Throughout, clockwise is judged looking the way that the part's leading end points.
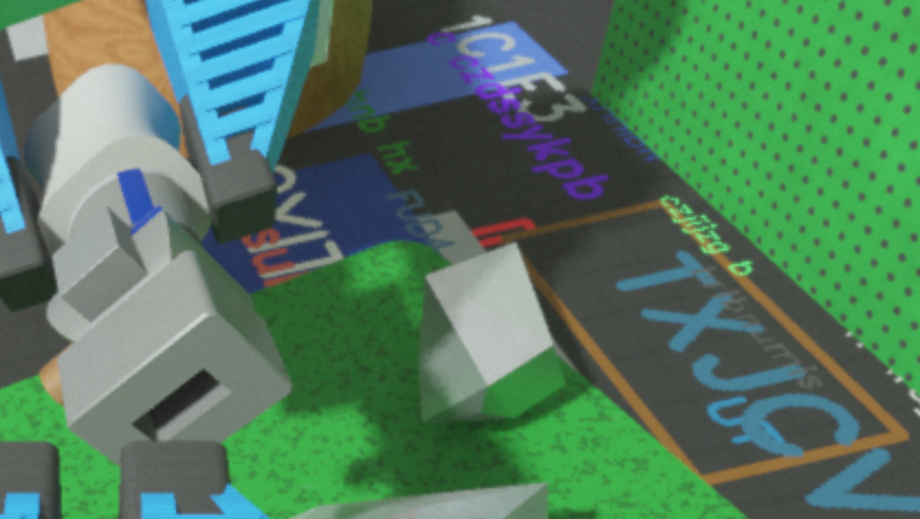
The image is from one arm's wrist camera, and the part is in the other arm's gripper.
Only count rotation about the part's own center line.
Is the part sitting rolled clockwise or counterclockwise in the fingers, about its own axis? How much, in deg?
Clockwise, 26°
